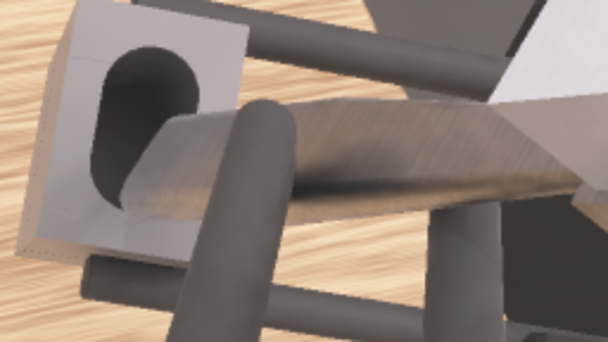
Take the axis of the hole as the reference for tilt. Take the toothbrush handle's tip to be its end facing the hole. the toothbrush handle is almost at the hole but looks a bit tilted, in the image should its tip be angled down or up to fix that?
its tip should be angled down.

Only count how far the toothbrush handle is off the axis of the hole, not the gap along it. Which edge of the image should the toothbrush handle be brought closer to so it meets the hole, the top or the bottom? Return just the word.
top

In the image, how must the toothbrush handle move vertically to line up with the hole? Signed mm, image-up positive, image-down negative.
+4.7 mm

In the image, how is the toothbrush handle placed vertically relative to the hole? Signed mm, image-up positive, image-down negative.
-4.7 mm

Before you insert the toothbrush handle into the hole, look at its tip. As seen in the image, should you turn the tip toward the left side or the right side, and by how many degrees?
The right side, 12 degrees

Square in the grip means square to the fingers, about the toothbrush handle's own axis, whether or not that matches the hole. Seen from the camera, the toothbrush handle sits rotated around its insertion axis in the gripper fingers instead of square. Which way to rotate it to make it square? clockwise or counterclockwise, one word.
counterclockwise

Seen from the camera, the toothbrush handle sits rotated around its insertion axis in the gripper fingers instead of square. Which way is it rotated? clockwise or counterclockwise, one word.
clockwise

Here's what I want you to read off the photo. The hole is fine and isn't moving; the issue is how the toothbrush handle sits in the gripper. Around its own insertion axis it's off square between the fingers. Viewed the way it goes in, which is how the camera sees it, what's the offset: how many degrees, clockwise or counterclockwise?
29 degrees clockwise

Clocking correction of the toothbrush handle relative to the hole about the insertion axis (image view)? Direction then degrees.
CCW 24 deg

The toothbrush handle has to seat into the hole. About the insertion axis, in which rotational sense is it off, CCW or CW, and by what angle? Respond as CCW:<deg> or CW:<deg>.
CW:24

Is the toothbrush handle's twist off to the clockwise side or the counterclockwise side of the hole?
clockwise
